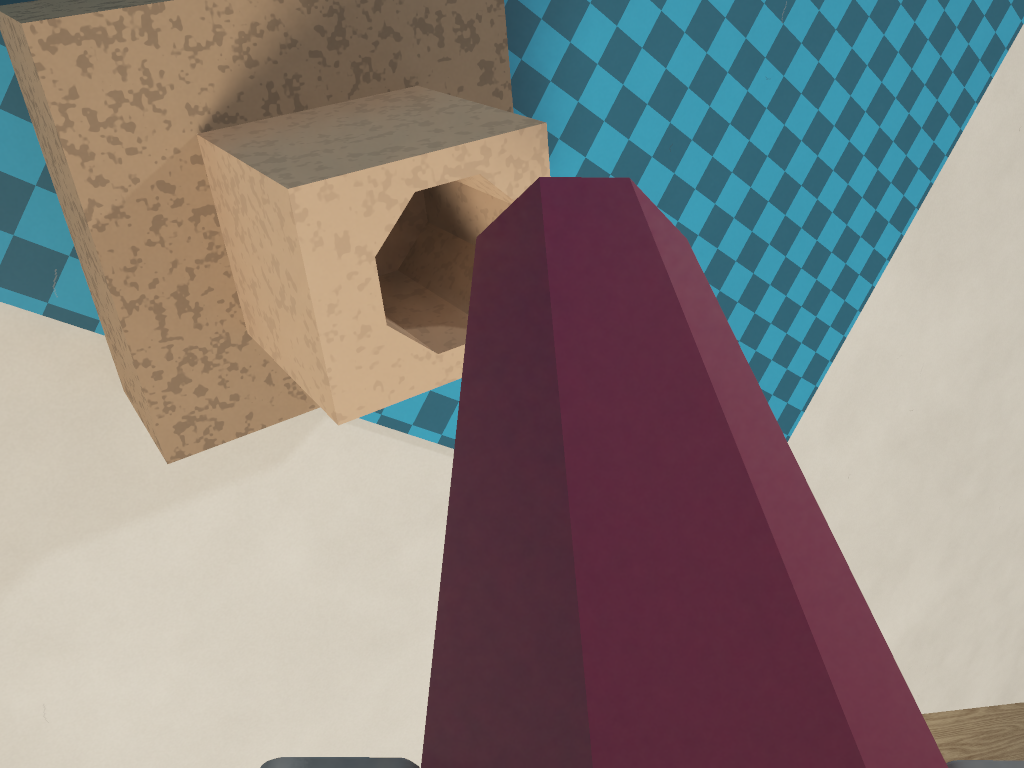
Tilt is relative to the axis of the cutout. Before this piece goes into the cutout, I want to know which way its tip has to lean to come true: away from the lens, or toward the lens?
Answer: Toward the lens

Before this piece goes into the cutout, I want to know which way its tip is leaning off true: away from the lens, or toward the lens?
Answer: Away from the lens

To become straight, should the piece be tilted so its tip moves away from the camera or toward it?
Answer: It should be tilted so its tip moves toward the camera.

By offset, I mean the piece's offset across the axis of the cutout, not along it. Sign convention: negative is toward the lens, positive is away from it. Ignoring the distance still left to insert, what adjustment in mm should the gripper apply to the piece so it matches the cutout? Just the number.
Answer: 4.7

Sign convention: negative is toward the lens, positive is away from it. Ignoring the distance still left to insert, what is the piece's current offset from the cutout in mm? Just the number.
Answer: -4.7

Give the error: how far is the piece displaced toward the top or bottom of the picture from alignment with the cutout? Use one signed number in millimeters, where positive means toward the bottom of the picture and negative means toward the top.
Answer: -7.2 mm

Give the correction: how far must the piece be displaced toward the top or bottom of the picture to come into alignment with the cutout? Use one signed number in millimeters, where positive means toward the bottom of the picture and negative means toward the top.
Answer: +7.2 mm

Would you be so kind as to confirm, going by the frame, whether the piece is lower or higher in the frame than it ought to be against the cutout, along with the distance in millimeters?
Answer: Higher, 7.2 mm

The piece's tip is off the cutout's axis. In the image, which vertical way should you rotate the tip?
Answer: Down
